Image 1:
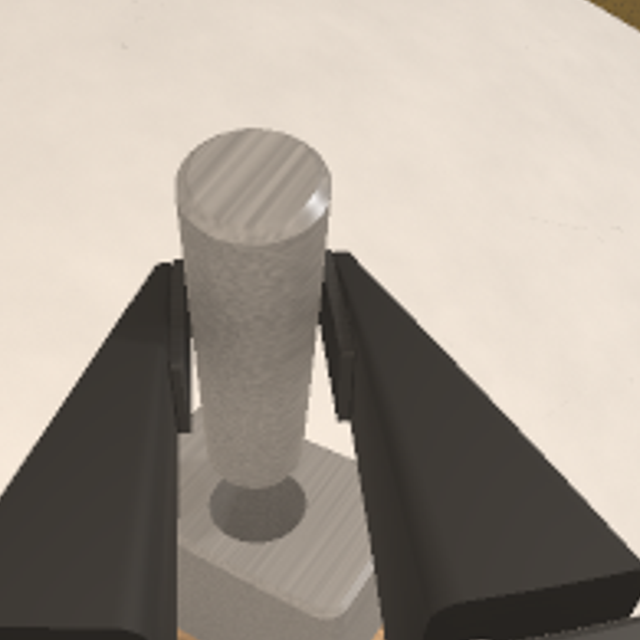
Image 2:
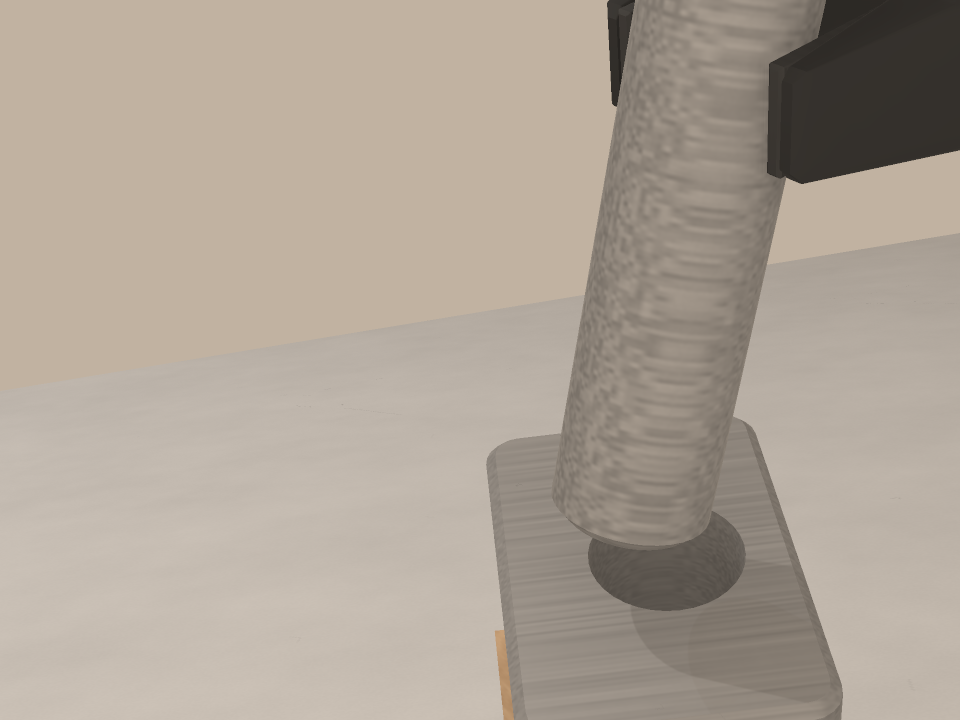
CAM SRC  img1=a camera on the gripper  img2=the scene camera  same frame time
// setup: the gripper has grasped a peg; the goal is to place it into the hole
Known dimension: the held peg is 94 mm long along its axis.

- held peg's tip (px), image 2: (628, 514)
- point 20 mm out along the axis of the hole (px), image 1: (255, 450)
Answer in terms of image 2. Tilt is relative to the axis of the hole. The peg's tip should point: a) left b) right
b
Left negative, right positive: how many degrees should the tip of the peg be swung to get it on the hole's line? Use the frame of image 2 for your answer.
12°
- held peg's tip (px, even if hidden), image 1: (254, 447)
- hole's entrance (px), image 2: (666, 553)
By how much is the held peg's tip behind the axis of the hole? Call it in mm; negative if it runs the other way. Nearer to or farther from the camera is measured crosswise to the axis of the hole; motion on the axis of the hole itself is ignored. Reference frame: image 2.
-5.0
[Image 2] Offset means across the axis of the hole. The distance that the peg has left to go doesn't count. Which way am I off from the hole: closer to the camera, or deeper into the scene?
Closer to the camera.
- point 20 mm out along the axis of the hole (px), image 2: (663, 451)
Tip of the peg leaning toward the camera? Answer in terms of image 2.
Yes
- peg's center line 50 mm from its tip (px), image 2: (693, 180)
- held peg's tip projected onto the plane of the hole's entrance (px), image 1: (256, 480)
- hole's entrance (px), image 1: (257, 503)
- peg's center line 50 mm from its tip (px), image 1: (254, 337)
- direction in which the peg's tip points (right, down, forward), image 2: [-0.13, 0.90, 0.41]
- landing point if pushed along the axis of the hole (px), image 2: (631, 578)
